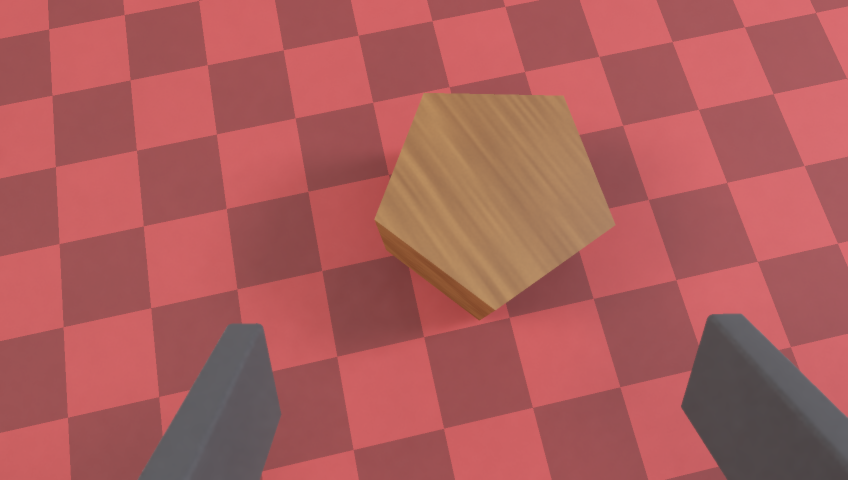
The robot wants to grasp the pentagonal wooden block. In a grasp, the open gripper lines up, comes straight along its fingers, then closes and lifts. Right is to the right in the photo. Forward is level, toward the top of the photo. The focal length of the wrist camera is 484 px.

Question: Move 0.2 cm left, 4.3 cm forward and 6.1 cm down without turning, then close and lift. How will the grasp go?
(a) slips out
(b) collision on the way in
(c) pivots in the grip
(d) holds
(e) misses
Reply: b

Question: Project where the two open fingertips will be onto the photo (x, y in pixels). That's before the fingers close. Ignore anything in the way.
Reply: (334, 226) and (566, 221)

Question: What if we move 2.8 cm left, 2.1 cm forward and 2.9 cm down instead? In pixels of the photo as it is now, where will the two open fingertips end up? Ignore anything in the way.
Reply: (203, 277) and (503, 271)

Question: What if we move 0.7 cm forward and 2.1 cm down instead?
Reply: (305, 332) and (636, 326)

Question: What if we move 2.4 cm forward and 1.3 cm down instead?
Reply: (300, 254) and (644, 247)

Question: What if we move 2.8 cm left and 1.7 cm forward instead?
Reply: (134, 274) and (531, 265)
